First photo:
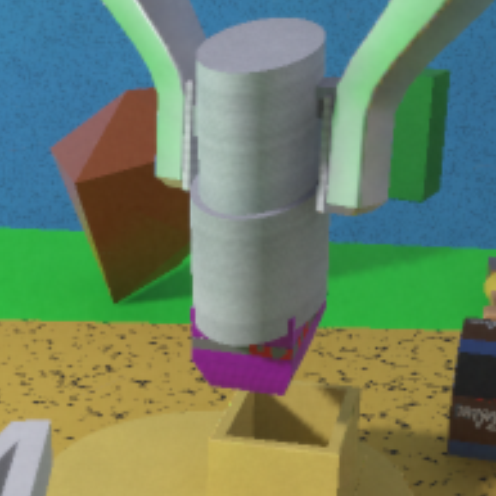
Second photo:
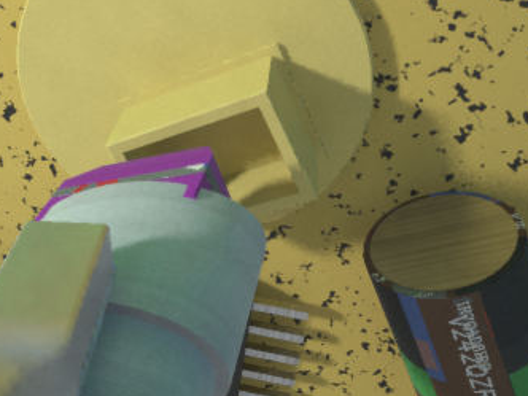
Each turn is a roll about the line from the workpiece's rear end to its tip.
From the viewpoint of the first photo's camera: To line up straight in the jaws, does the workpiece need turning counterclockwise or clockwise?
clockwise
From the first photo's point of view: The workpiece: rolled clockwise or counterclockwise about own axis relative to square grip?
counterclockwise
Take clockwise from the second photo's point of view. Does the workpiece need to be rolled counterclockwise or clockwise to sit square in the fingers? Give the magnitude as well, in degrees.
19.4° clockwise
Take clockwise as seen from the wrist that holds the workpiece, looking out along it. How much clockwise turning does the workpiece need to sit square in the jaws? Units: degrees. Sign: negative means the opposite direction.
19.4
